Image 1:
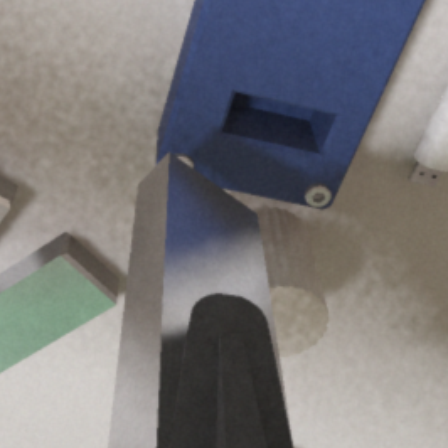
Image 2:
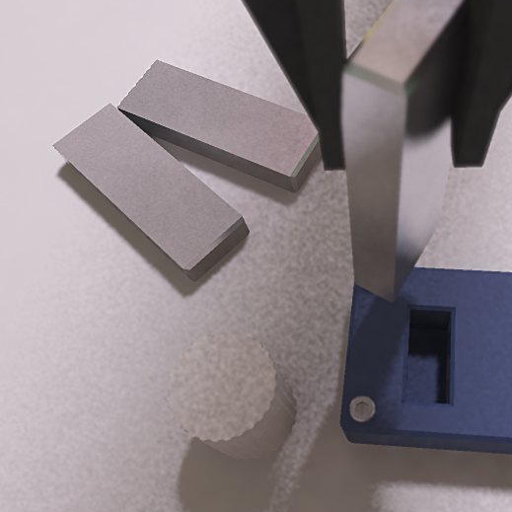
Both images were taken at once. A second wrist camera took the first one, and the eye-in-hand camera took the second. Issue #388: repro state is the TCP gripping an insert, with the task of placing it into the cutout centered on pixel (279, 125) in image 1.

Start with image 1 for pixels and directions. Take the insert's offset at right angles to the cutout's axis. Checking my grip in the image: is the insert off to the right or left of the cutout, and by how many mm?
Left, 20 mm

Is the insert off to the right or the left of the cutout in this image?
The left

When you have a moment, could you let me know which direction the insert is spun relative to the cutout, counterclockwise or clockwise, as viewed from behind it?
Clockwise

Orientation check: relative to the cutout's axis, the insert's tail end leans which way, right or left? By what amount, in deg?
0°

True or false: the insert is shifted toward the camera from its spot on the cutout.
False

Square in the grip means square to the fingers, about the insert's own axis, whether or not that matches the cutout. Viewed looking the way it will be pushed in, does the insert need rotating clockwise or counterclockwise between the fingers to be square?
counterclockwise

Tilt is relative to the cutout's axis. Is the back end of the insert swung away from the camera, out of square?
No
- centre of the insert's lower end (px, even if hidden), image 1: (198, 196)
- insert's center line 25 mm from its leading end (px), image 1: (200, 276)
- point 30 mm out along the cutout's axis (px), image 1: (298, 204)
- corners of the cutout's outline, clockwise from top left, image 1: (235, 93), (337, 117), (320, 156), (221, 134)
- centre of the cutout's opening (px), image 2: (429, 353)
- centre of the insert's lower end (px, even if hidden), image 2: (397, 255)
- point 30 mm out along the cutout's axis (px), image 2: (435, 313)
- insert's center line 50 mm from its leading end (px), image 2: (407, 121)
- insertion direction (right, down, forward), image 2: [0.03, 0.44, 0.90]
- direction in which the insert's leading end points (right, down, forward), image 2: [-0.01, 0.46, 0.89]
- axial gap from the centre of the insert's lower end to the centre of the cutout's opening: 21 mm
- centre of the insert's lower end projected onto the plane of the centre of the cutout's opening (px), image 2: (398, 289)
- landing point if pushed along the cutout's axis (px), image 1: (196, 142)

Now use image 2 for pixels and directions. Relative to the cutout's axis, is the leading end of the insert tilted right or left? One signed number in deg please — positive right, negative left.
-2

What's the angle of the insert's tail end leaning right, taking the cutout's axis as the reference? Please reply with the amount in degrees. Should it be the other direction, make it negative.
2
